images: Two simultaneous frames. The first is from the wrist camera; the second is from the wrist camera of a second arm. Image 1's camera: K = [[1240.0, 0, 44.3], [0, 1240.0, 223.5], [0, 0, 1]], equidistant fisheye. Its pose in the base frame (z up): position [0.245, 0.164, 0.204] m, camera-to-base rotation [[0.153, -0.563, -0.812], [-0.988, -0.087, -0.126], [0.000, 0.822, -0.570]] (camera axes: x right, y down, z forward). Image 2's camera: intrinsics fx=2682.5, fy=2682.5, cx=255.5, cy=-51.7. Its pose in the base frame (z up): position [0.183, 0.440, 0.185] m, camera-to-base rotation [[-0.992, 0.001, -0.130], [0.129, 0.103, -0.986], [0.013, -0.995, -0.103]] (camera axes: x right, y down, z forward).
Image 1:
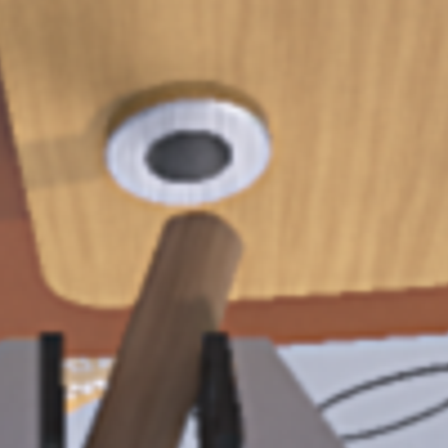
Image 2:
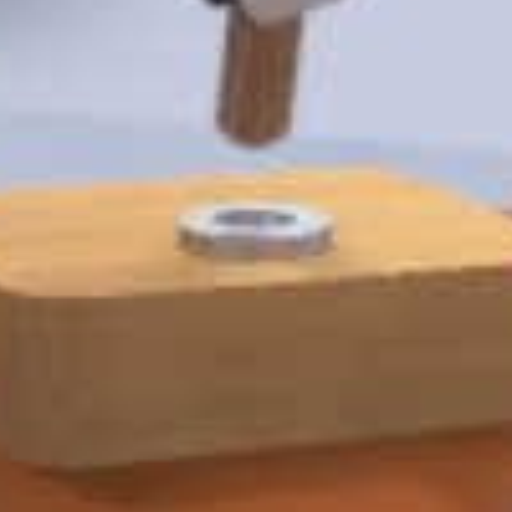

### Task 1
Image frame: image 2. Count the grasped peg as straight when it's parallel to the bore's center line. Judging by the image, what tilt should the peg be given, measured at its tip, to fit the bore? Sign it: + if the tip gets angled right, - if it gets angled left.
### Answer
6°

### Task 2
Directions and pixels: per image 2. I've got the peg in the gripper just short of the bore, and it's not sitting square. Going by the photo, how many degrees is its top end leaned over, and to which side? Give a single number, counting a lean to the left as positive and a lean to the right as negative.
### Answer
-6°

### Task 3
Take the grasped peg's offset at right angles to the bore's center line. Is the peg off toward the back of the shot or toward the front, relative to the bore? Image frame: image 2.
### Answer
Toward the back

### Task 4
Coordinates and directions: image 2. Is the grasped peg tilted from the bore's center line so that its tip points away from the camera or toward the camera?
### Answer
Away

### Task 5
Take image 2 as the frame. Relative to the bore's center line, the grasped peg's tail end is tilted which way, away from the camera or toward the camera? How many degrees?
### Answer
Toward, 19°
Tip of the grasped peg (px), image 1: [206, 228]
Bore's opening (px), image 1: [188, 157]
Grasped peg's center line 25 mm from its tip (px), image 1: [135, 434]
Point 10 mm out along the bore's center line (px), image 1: [195, 233]
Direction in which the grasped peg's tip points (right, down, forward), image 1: [0.33, -0.78, 0.53]
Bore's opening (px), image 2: [255, 217]
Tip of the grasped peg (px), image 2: [251, 135]
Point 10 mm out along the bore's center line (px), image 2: [256, 133]
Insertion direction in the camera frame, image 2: [-0.01, 0.99, 0.10]
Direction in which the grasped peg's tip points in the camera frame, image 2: [-0.11, 0.90, 0.41]
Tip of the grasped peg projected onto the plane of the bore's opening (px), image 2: [250, 216]
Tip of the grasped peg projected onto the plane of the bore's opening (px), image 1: [199, 155]

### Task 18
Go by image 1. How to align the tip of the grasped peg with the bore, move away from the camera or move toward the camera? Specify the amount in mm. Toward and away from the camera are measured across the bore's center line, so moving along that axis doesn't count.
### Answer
0 mm
